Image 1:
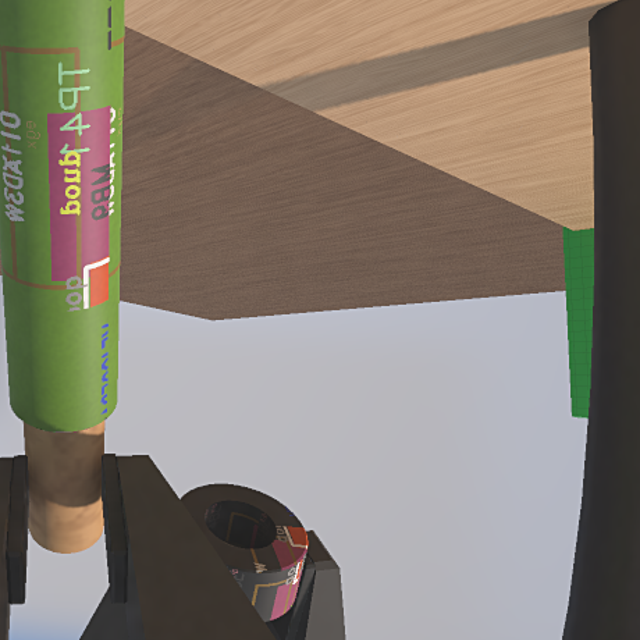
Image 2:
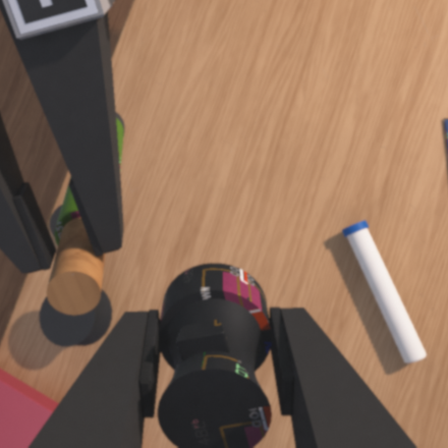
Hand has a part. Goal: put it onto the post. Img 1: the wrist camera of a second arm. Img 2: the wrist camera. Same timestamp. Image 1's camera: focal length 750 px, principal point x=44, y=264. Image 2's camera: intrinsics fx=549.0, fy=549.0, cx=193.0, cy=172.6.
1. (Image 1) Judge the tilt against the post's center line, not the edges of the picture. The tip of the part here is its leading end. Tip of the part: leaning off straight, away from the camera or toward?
Away

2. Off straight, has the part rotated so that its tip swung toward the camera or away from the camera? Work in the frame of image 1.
Away from the camera

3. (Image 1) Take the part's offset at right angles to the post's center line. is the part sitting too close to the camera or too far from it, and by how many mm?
too far from the camera, 13 mm

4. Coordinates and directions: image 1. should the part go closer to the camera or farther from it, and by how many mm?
closer to the camera, 13 mm

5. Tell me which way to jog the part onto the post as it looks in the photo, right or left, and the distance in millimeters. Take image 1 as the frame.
Left, 30 millimeters

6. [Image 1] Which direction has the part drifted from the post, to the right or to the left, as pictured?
It has drifted to the right.

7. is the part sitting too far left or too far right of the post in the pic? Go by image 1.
too far right

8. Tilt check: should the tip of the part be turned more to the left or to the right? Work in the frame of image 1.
left
